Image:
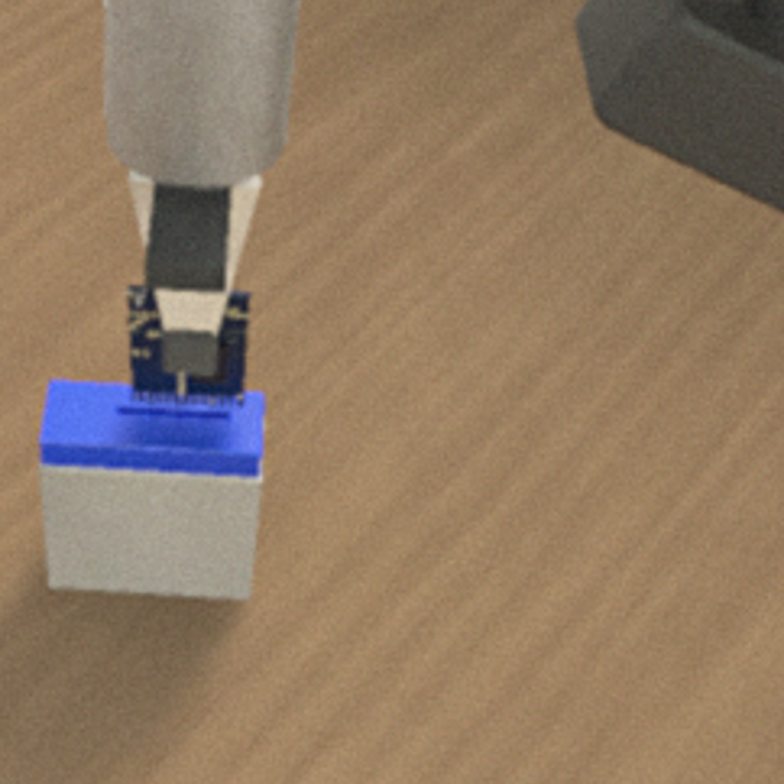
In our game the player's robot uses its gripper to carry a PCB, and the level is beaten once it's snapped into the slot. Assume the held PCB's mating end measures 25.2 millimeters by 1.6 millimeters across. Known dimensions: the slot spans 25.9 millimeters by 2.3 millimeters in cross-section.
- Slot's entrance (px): (173, 411)
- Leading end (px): (187, 402)
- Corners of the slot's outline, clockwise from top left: (117, 404), (230, 411), (229, 419), (116, 412)
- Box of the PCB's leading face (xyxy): [131, 396, 243, 408]
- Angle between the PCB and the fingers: 7.6°
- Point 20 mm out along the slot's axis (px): (174, 351)
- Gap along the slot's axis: 3.6 mm
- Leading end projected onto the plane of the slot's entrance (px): (187, 412)
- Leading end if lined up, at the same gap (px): (173, 401)
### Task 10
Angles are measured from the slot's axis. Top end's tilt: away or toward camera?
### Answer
toward
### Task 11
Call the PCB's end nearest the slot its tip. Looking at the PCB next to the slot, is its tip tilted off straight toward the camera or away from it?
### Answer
Its tip is tilted off away from the camera.
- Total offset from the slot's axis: 3.2 mm
